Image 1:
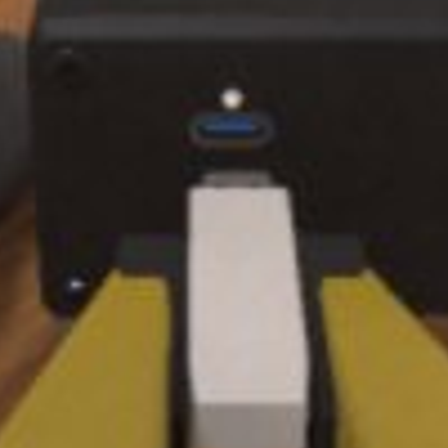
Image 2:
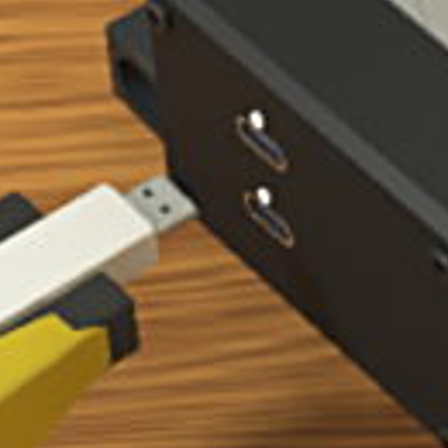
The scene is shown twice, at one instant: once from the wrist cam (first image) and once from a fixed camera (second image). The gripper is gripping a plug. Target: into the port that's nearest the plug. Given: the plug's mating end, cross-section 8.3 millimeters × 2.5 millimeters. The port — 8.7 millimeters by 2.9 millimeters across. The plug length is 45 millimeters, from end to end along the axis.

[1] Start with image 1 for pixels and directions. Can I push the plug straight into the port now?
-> Yes. It's lined up and straight, so slide it straight in.
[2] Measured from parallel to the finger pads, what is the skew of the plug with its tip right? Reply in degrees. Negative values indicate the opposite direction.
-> 1
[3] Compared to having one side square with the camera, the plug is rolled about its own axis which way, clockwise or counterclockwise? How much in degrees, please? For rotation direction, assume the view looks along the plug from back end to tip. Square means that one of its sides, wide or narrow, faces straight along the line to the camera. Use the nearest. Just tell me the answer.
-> clockwise, 4°
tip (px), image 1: (236, 181)
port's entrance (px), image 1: (231, 129)
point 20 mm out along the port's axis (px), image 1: (237, 210)
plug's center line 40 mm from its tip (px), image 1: (248, 396)
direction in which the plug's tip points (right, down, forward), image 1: [0.01, -0.42, 0.91]
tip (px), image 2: (178, 195)
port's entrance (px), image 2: (261, 143)
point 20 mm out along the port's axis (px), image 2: (132, 221)
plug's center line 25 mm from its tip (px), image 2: (12, 293)
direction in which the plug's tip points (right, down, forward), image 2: [0.76, -0.44, 0.49]
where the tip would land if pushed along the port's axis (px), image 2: (262, 145)
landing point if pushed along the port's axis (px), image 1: (232, 130)
